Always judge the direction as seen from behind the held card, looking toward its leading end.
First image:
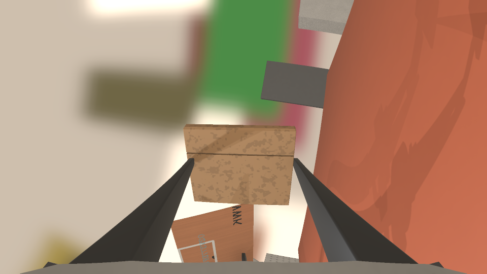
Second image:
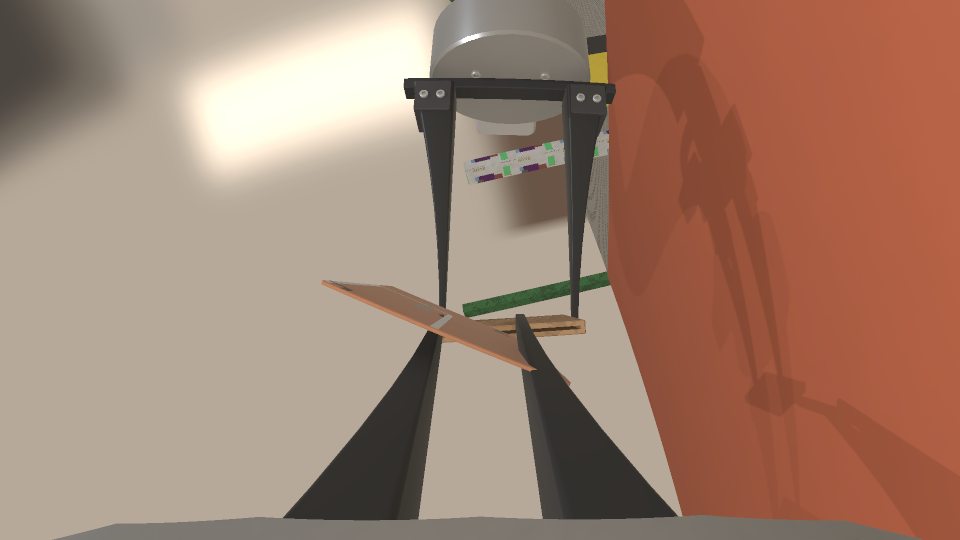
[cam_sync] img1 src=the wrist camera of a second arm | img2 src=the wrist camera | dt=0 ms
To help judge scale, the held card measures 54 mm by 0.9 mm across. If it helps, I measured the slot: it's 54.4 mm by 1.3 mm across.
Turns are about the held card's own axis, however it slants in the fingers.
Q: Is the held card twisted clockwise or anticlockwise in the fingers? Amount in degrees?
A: clockwise, 23°
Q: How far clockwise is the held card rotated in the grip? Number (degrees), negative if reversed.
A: 23
